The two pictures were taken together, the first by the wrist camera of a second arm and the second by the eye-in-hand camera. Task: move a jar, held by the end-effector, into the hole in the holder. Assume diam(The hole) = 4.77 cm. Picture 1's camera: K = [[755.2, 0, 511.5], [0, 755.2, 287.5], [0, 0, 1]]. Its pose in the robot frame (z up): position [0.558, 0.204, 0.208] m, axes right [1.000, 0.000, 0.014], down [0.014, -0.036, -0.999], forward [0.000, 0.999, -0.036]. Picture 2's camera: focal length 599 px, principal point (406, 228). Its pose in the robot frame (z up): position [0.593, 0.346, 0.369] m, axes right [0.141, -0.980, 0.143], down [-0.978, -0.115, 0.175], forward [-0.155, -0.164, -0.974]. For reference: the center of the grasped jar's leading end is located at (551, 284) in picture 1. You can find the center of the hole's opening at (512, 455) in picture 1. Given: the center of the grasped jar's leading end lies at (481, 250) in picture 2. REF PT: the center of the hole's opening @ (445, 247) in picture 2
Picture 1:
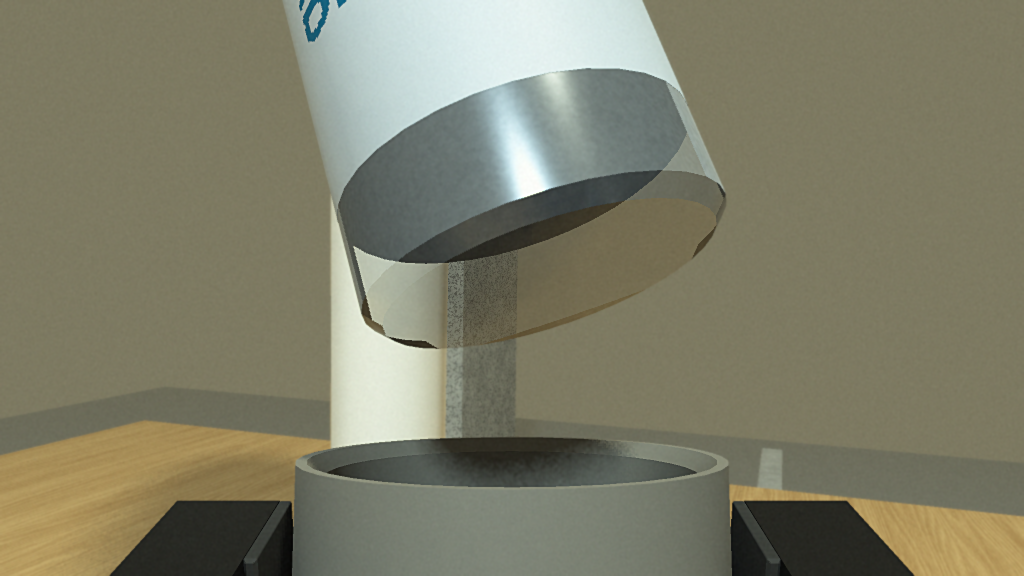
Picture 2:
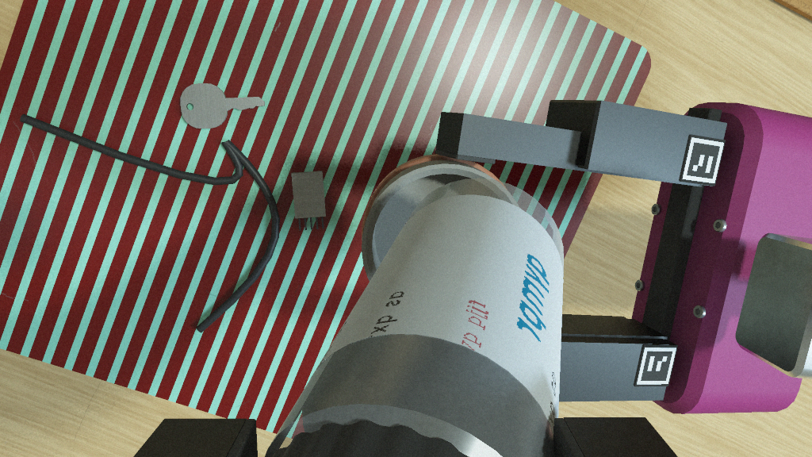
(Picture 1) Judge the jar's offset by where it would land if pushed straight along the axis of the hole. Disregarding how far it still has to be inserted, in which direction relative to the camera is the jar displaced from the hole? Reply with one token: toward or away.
toward
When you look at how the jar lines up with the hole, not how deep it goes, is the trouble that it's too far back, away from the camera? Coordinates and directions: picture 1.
No
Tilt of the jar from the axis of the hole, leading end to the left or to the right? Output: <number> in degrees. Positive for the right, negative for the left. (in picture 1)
+17.2
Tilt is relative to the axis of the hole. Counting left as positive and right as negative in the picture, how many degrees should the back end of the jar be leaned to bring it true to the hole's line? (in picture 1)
-17.2°
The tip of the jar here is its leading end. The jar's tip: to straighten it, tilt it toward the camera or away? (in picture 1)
Away, by 12.3°.
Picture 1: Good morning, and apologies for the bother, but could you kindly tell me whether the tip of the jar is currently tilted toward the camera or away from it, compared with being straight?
Toward
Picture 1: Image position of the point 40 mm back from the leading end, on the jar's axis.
(462, 22)
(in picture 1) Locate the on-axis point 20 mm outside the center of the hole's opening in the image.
(512, 302)
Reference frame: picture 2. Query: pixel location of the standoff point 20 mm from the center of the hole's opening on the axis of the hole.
(449, 261)
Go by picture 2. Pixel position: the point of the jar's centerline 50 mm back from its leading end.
(449, 355)
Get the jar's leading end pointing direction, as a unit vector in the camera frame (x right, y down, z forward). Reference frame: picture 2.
[0.25, -0.41, 0.88]
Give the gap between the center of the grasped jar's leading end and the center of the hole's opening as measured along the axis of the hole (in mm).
21.4 mm
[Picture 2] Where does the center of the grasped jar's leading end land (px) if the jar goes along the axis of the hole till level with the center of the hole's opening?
(473, 237)
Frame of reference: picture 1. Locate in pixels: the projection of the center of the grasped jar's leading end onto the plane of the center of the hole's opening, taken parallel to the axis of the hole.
(552, 464)
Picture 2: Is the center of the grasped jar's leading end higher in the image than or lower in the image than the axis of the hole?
higher
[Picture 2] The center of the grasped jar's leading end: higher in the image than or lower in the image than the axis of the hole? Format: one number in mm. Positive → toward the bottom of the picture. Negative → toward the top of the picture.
-3.5
